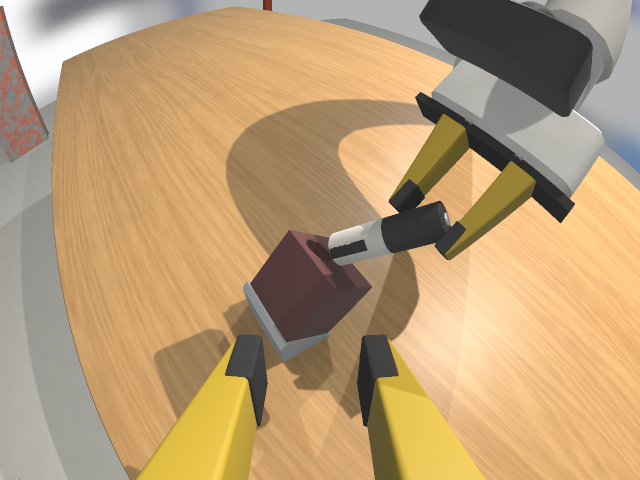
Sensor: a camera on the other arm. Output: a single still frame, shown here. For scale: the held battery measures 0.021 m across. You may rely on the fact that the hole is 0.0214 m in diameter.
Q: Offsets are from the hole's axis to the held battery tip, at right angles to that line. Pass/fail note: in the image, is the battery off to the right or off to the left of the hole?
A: Off to the right
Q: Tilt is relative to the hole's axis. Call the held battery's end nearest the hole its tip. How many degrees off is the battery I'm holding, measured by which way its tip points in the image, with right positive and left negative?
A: -28°
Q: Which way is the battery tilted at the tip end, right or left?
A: Left
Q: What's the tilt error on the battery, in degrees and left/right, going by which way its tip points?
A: 28° left
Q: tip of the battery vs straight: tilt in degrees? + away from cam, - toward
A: +21°
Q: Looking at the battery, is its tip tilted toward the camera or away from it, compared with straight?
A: away
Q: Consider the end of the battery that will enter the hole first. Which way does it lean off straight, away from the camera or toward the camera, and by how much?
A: Away from the camera, 21°
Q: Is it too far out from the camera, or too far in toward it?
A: Too far in toward the camera, 4 mm.
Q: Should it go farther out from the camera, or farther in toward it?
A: Farther out from the camera, 4 mm.
